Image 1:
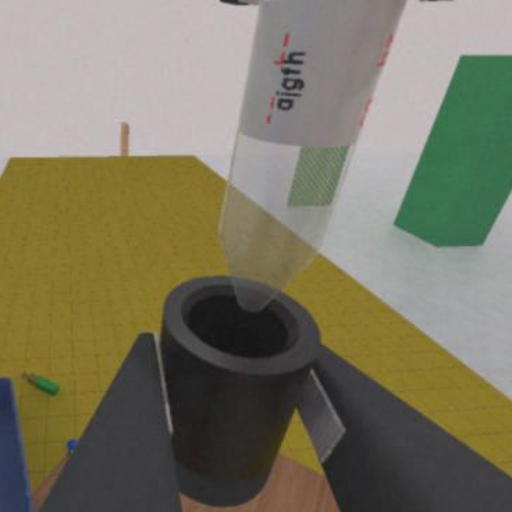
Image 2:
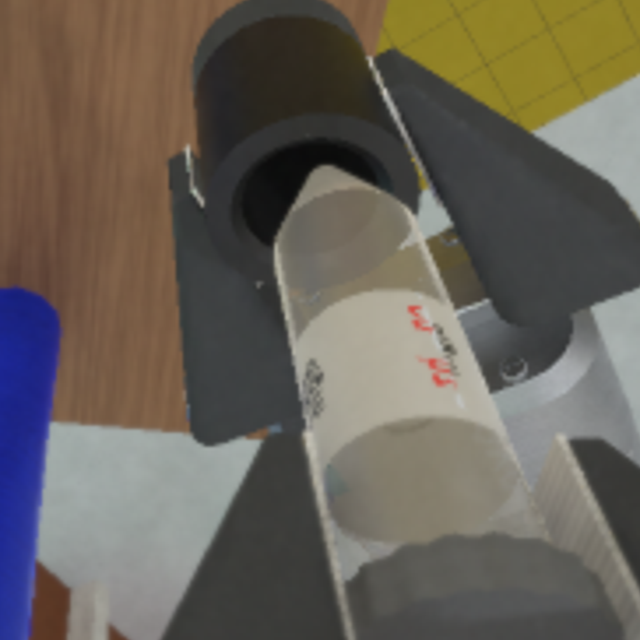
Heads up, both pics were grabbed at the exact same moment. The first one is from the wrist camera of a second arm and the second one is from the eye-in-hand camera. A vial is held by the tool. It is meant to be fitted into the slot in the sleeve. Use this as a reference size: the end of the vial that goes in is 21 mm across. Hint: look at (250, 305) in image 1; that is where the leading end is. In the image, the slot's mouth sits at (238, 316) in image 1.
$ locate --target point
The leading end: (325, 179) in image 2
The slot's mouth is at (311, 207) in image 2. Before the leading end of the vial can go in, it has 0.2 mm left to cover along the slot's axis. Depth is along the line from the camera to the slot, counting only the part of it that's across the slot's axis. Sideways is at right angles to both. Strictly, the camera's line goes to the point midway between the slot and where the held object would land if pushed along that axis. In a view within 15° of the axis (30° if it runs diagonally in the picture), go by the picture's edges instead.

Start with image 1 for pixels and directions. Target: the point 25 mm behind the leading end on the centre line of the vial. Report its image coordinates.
(274, 212)
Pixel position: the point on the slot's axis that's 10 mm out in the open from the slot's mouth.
(246, 282)
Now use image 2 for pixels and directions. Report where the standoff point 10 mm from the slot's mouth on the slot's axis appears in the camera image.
(320, 243)
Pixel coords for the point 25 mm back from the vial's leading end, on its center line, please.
(354, 274)
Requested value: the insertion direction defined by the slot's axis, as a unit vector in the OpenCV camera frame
[0.04, -0.58, 0.81]
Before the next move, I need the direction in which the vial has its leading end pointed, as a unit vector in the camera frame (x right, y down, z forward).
[0.03, -0.58, 0.81]
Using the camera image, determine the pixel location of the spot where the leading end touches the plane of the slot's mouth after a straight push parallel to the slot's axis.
(324, 178)
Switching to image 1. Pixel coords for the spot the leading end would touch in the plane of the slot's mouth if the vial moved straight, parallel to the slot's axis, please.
(249, 306)
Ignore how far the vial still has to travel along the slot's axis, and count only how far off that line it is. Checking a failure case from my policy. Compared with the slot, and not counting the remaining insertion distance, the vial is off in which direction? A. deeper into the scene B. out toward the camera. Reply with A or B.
A
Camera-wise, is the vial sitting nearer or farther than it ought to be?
farther
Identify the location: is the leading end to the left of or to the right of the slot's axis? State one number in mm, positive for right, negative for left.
2
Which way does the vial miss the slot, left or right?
right
